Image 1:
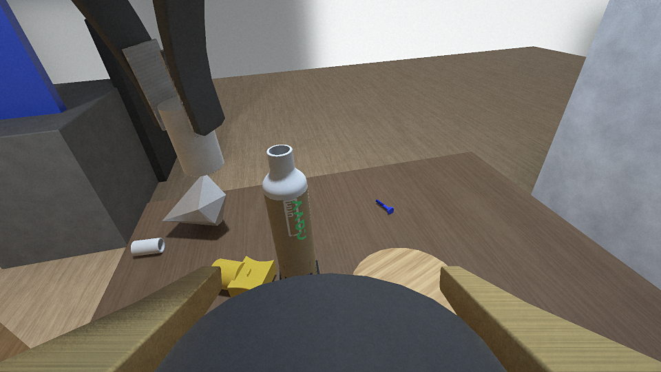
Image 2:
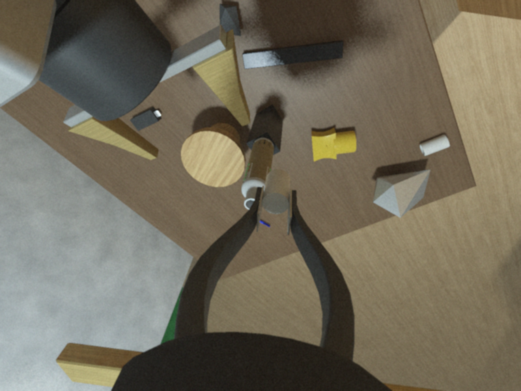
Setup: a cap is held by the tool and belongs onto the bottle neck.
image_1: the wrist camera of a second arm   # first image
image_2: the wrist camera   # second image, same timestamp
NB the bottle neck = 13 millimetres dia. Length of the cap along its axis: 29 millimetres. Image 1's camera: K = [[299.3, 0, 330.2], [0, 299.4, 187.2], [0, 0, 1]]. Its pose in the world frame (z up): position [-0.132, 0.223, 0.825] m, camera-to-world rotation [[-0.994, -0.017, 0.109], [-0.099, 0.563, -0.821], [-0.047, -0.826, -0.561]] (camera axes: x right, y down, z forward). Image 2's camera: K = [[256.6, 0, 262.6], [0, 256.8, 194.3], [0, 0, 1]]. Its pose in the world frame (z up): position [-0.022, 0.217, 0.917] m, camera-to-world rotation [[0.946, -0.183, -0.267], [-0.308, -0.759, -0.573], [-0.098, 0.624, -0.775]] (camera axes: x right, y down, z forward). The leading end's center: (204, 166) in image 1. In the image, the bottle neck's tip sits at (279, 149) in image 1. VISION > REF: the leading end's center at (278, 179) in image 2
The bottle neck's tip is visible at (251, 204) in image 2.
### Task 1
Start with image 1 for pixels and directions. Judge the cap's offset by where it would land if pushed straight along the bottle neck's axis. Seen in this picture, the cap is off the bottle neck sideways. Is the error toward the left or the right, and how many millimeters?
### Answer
Toward the left, 35.4 mm
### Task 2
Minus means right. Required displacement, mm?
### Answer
-35.4 mm
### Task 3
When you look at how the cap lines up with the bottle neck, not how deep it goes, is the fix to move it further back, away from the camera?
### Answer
Yes
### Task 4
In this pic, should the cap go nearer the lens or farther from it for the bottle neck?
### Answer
Farther
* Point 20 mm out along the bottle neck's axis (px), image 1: (273, 111)
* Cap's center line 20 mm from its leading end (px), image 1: (189, 124)
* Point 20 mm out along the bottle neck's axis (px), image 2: (248, 221)
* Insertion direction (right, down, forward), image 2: [0.10, -0.62, 0.77]
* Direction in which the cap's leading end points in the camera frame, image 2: [0.11, -0.59, 0.80]
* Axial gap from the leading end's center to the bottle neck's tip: 2.8 mm
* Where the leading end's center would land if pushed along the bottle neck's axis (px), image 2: (278, 177)
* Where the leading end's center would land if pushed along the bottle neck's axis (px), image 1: (206, 171)
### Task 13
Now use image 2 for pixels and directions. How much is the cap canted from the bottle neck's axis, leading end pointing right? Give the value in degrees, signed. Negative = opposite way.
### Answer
0.8
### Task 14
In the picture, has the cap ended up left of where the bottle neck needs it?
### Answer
No
